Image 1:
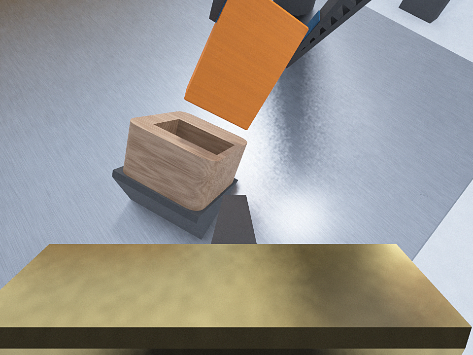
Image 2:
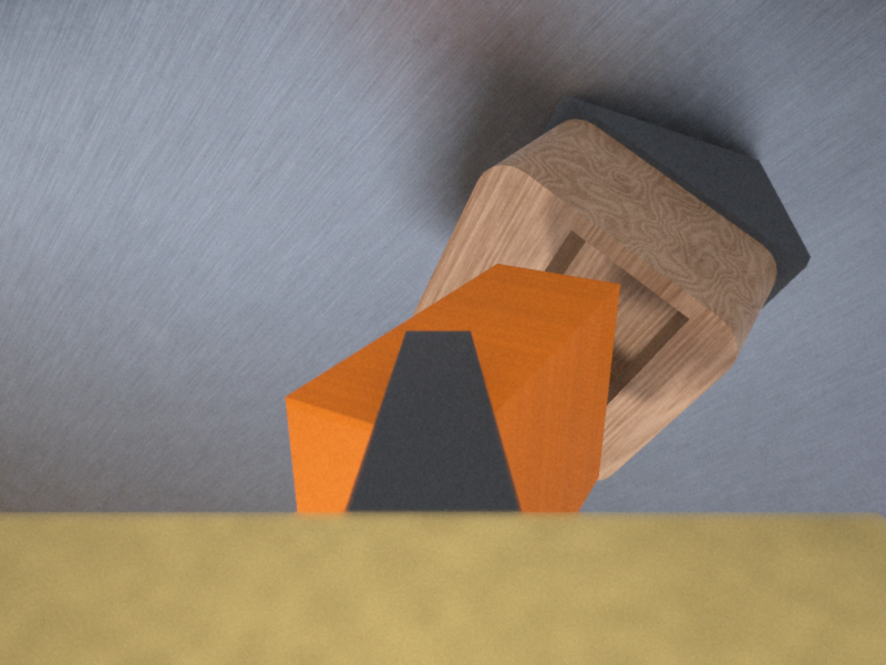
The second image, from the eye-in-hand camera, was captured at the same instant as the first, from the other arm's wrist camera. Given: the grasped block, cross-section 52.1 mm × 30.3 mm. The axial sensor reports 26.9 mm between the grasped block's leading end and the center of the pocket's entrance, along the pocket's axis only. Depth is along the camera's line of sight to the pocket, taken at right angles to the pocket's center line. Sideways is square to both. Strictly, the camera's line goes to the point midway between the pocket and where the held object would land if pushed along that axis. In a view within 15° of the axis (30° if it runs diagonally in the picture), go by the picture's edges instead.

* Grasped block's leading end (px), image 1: (216, 109)
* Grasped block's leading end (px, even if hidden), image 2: (550, 371)
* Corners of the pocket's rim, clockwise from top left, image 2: (571, 230), (689, 319), (576, 437), (484, 361)
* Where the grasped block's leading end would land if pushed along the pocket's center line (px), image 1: (206, 140)
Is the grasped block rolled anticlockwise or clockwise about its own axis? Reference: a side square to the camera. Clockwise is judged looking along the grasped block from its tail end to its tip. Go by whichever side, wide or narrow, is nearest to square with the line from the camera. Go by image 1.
Anticlockwise
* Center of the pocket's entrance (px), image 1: (196, 135)
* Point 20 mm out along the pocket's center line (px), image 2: (543, 379)
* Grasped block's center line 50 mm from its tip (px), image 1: (248, 46)
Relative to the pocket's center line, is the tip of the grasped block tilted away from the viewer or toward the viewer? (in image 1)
Away
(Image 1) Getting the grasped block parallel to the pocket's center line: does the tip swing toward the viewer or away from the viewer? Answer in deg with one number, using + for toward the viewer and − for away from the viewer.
4
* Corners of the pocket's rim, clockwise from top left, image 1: (153, 124), (179, 118), (234, 145), (216, 155)
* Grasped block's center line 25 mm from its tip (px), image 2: (509, 415)
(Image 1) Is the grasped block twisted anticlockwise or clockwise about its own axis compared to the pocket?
Anticlockwise
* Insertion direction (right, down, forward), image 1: [-0.32, 0.84, 0.43]
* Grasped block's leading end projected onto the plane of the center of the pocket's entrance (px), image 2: (593, 320)
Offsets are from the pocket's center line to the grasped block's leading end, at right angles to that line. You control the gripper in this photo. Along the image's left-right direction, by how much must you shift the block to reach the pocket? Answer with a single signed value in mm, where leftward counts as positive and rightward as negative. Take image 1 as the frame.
+10 mm
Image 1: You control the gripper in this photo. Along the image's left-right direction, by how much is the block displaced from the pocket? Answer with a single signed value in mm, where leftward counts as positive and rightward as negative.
-10 mm
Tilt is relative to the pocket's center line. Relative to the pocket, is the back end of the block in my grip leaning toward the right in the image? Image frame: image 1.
Yes
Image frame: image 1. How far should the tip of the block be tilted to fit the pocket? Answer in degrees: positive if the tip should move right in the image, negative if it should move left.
+10°
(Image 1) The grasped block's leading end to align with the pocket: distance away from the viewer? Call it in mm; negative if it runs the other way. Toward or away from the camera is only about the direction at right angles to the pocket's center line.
5
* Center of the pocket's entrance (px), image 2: (574, 343)
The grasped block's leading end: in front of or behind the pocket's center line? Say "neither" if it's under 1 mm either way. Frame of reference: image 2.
In front
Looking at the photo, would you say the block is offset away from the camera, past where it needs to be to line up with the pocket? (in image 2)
No
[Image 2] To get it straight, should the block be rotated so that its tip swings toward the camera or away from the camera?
Toward the camera
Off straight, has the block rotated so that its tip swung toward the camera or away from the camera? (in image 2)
Away from the camera
